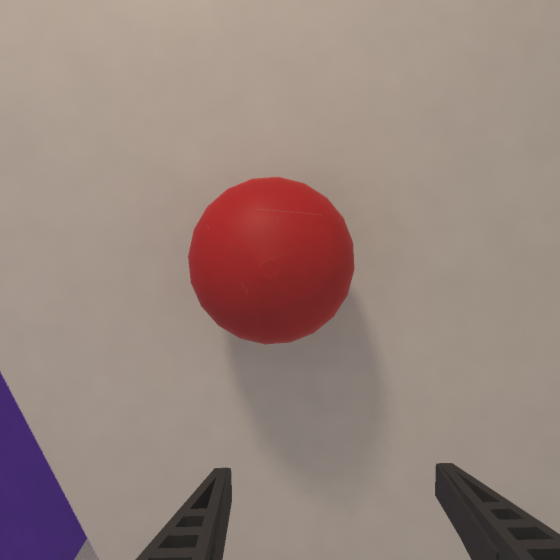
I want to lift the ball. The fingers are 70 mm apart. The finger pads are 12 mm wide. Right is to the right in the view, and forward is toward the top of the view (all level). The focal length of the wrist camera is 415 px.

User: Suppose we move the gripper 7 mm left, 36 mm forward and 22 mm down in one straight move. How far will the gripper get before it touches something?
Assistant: All the way

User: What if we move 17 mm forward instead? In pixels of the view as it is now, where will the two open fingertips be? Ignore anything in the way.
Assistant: [231, 436] and [437, 432]

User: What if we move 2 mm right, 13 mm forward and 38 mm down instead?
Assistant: [246, 401] and [408, 398]

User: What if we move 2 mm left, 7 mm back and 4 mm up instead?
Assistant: [225, 509] and [433, 504]

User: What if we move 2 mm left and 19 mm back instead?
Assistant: [226, 534] and [426, 530]

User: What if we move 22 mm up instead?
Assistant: [223, 530] and [463, 524]

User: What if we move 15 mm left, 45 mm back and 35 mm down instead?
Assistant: [207, 530] and [366, 526]
